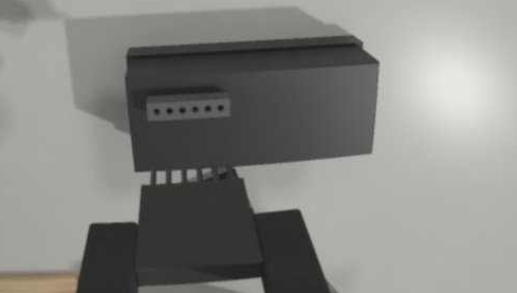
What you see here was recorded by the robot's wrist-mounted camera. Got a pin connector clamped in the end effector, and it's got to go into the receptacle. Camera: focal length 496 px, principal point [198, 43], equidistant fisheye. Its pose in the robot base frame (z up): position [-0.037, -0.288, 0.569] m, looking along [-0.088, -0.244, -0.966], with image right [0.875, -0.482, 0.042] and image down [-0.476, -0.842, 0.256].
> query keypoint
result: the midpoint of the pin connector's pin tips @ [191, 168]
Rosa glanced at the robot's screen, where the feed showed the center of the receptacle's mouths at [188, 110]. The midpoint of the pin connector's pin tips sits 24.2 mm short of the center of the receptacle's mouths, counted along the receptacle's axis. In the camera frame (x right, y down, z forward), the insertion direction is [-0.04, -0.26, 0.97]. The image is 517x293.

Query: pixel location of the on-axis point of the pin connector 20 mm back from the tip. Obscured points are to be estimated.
[195, 223]
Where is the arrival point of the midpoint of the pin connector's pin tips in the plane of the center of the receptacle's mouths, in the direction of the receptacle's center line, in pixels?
[188, 125]
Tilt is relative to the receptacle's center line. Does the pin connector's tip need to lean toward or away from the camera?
It needs to lean away from the camera.
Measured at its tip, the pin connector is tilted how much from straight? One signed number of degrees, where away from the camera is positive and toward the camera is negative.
-3.7°
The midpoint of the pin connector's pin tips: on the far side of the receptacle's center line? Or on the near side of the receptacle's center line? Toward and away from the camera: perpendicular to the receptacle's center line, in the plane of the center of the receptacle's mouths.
Far side
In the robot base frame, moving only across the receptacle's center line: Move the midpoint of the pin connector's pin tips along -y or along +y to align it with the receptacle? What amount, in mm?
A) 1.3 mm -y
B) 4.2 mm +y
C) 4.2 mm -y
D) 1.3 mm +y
B
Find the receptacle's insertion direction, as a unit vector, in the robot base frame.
[0.00, 0.00, -1.00]
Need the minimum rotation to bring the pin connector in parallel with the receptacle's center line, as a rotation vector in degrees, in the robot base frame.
[-4, 1, 0]
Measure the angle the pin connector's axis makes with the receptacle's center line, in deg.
3.8°
